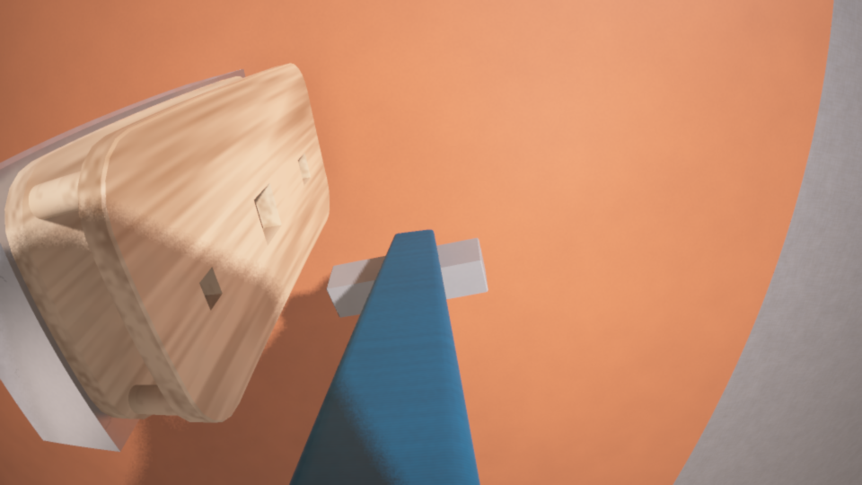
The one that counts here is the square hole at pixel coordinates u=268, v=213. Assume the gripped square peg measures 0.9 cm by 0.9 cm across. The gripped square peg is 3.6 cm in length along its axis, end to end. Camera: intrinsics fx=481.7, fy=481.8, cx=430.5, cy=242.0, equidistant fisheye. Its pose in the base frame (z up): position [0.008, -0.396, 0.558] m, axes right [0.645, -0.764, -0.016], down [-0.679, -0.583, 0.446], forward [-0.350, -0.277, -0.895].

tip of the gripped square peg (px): [335, 291]
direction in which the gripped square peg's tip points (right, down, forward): [-0.97, 0.19, 0.14]
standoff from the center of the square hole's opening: 0.77 cm
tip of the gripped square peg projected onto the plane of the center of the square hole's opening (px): [305, 294]
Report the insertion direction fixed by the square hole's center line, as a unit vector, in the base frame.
[-0.75, 0.66, 0.00]
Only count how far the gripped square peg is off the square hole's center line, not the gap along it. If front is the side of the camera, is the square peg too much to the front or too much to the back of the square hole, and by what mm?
Too much to the back, 16.8 mm.
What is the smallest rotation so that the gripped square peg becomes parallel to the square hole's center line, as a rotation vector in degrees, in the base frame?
[1, 1, -5]
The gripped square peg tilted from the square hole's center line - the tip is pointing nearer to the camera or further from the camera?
further
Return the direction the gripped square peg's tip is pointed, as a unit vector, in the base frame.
[-0.80, 0.59, -0.02]
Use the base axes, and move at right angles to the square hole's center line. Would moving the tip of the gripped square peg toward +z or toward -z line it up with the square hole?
+z
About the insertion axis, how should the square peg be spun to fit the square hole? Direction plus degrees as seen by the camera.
CW 7°
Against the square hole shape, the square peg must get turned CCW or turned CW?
CW
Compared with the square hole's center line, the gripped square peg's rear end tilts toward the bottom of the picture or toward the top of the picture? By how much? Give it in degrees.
up, 4 degrees
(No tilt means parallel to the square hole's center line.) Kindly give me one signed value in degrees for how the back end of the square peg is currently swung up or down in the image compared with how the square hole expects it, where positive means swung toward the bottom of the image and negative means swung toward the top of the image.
-4°
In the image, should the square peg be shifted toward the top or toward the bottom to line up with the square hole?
Toward the top
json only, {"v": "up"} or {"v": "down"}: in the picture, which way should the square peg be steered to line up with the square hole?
{"v": "up"}
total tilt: 5 degrees
